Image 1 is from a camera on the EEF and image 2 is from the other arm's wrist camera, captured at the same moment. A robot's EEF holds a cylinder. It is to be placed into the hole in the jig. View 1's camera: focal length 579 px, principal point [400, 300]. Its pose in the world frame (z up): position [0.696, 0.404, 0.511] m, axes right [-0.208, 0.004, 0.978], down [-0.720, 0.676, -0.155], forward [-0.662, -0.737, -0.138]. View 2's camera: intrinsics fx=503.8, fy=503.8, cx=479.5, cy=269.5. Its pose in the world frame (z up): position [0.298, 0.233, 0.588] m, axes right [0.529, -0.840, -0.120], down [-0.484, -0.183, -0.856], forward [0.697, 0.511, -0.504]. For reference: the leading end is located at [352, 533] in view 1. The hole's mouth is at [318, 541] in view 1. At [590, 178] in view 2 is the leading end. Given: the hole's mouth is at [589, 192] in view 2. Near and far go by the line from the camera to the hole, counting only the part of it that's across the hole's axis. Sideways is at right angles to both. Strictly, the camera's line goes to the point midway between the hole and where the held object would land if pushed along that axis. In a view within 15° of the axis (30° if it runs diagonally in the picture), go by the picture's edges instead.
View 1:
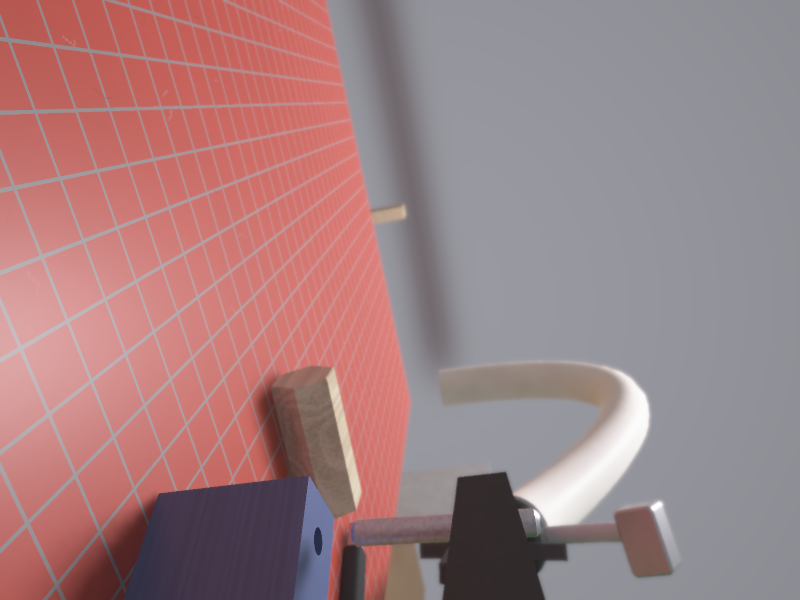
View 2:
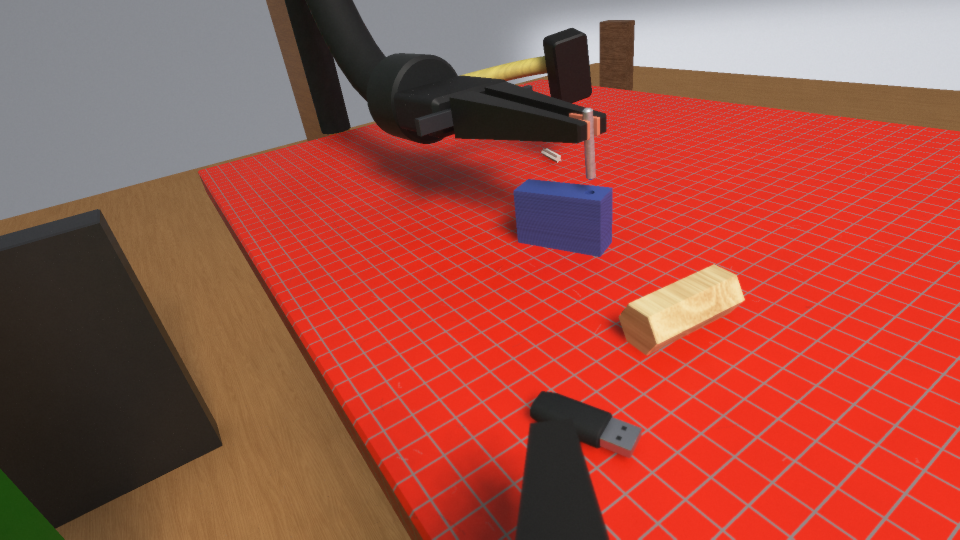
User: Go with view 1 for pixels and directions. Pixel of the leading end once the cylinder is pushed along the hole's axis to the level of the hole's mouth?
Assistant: [317, 536]

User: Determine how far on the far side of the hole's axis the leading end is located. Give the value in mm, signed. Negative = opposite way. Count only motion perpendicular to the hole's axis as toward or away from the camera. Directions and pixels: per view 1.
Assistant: -0.8

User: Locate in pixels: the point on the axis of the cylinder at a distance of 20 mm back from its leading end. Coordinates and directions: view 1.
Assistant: [439, 528]

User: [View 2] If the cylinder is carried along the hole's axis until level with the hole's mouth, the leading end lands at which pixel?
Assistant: [591, 191]

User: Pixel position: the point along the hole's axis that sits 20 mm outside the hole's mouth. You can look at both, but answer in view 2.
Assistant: [589, 160]

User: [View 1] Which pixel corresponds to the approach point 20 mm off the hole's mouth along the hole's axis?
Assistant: [402, 532]

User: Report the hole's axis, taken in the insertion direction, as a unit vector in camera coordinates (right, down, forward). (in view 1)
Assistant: [-0.98, 0.16, 0.14]

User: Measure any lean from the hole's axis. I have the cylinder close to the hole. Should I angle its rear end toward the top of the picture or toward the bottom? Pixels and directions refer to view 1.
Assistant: Top

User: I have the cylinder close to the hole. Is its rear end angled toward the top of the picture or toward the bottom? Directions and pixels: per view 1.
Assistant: Bottom

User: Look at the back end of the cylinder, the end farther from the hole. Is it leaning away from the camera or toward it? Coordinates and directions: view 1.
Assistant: Away

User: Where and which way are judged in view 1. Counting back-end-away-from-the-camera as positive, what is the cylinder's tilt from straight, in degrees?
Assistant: 2 degrees

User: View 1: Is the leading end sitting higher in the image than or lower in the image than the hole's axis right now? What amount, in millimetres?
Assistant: higher, 0.9 mm

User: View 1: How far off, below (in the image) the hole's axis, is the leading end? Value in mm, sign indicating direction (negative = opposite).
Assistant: -0.9

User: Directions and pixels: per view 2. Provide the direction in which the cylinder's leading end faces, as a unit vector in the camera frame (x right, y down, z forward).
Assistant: [0.16, 0.83, 0.53]
